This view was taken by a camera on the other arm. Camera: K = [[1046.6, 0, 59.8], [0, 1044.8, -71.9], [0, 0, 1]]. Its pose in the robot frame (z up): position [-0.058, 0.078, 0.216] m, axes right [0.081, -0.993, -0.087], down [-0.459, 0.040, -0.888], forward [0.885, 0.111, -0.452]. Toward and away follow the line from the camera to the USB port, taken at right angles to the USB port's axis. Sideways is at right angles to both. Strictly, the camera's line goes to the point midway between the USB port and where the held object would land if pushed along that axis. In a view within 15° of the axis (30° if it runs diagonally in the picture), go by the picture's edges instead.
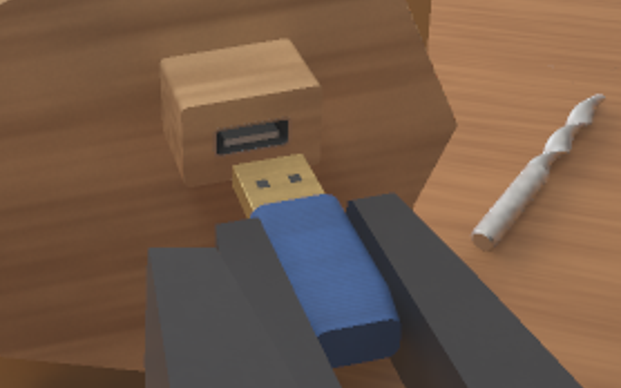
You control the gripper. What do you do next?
It's lined up and straight, so push it straight in.
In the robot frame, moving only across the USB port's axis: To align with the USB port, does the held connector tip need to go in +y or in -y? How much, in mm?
-y, 0.3 mm
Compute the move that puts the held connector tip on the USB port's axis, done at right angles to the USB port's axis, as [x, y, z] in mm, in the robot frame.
[0.1, -0.3, 0.0]
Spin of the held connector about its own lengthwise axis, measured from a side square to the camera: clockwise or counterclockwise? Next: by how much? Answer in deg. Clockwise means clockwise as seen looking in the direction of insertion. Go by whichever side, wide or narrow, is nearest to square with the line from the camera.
Clockwise, 21.0 degrees
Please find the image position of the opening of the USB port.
(252, 137)
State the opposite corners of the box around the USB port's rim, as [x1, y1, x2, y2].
[216, 119, 288, 155]
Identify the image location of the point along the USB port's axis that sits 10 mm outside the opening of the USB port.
(272, 174)
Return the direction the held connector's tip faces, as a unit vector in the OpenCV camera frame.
[-0.15, -0.44, 0.89]
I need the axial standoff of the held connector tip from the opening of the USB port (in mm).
8.5 mm
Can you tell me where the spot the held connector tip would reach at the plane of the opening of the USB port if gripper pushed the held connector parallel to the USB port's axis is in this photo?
(250, 137)
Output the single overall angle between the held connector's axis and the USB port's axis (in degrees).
0.2 degrees
